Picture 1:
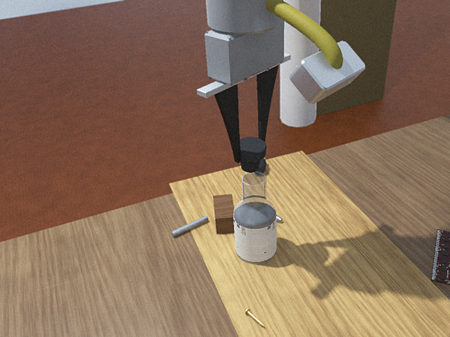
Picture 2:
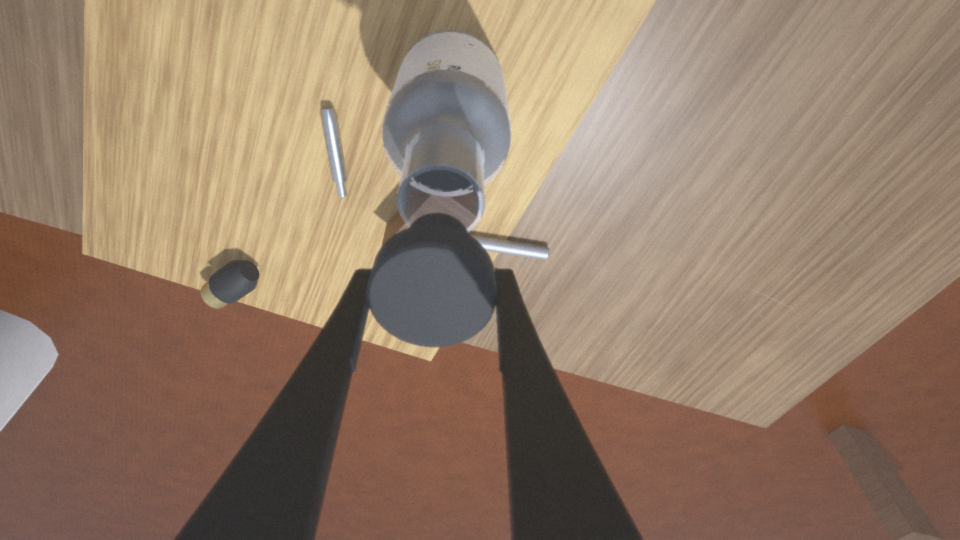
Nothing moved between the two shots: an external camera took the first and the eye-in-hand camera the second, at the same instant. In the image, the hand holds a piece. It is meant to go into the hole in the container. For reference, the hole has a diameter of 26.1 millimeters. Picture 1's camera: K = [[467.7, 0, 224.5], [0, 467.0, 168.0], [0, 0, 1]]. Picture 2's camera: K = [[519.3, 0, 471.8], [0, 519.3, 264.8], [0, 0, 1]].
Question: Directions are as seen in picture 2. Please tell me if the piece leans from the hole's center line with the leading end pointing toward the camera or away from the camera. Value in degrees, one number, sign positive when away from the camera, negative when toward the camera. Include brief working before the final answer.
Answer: If it were straight, the piece would be seen about 36° from end-on
It's seen about 30° from end-on
Its back end leans 36 - 30 = 6° toward the camera, so its leading end points away from the camera
Answer: 6
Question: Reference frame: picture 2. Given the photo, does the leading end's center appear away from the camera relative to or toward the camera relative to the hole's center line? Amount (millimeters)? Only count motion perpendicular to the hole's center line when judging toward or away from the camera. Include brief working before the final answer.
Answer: Picture 2: leading end at (437, 241), hole at (440, 204)
Picture 1: leading end at (250, 167), hole at (253, 178)
Let g be the gap along the axis, d the offset away from picture 2's camera, and s the offset to the right in picture 2
s ≈ 0.1 mm
In picture 2 it looks 11.8 mm out along the axis: 0.52 g + 0.85 d = 11.8
In picture 1 it looks 13.0 mm out along the axis: 0.82 g + 0.44 d - 0.37 s = 13.0
Solving: g = 12.6 mm, d = 6.2 mm
Answer: 6.2 mm away
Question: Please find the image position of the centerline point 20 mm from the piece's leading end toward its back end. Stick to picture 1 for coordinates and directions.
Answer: (250, 153)
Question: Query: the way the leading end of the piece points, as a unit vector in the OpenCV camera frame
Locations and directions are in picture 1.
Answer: [0.00, 0.80, 0.60]
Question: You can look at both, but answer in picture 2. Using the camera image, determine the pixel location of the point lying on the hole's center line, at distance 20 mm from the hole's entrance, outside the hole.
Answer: (437, 239)
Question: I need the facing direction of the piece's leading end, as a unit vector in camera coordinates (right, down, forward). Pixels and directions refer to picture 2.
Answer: [0.00, -0.54, 0.84]
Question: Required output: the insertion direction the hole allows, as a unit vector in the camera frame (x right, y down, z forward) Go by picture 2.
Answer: [0.00, -0.62, 0.79]
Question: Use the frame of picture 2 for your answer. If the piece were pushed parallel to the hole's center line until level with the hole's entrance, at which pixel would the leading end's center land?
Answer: (439, 219)
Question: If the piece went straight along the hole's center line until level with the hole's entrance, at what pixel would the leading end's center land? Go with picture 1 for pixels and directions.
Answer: (250, 176)
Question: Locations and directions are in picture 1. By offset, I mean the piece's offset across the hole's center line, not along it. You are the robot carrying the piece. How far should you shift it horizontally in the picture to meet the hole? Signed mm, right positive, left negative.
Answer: +4.0 mm
